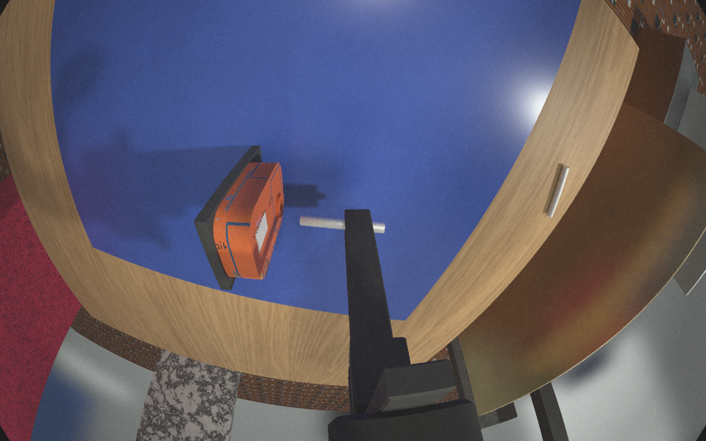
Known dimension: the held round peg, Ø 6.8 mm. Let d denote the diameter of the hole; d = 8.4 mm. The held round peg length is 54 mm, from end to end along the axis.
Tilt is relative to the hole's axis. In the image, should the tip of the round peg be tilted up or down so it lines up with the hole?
down
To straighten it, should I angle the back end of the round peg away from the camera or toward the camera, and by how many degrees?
Away from the camera, 8 degrees
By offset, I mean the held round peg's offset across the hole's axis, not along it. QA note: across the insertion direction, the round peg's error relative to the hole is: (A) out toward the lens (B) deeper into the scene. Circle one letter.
B
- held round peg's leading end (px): (301, 220)
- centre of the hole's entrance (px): (281, 205)
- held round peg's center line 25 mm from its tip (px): (339, 223)
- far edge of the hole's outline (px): (282, 205)
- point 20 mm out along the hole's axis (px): (313, 207)
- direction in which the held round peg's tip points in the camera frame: [-0.99, -0.09, 0.07]
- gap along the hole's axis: 11.8 mm
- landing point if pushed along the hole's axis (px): (283, 219)
